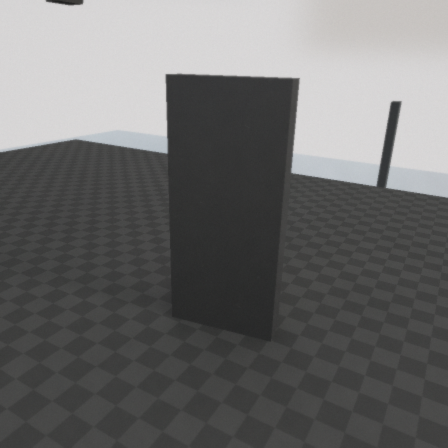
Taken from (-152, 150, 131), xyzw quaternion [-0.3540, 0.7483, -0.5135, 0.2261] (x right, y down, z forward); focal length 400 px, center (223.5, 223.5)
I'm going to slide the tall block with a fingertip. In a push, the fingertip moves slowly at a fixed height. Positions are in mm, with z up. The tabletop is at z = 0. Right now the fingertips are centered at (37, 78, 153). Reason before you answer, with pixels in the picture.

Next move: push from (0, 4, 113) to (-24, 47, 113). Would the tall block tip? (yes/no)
Center of mass: (227, 213)
Path: (249, 102) to (212, 111)
The push is 113 mm up, and the edge of the base is 7 mm past the center of mass.
Tipping takes table friction over about 0.1, and most tables have more.
Answer: yes
